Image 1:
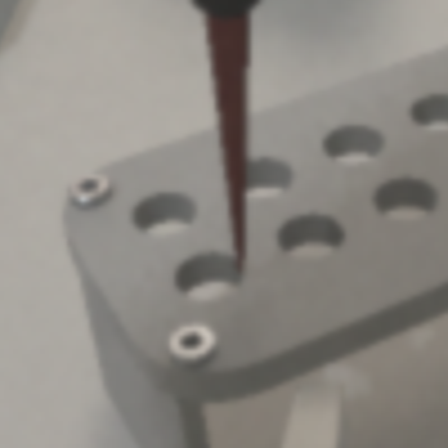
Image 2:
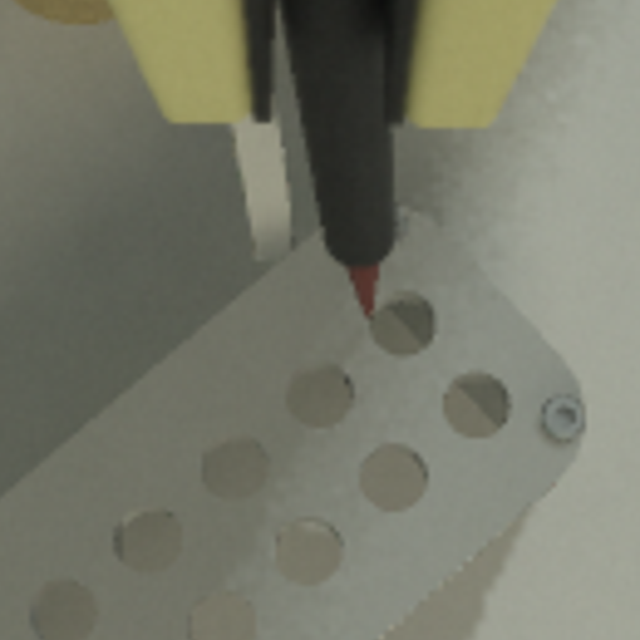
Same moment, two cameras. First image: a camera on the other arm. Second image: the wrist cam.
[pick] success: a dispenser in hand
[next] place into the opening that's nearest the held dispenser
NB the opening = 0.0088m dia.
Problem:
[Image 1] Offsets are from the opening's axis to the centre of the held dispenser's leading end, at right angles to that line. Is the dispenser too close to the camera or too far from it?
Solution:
Too close

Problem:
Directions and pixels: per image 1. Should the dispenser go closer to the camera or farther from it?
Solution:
Farther

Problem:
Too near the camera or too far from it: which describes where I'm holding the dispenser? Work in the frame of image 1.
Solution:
Too near the camera.

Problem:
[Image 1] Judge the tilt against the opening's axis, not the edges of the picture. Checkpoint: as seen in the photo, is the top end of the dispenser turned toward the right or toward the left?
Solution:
right

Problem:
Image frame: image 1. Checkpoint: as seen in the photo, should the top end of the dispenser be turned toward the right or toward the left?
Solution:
left

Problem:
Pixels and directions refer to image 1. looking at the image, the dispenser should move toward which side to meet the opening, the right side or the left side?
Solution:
the left side
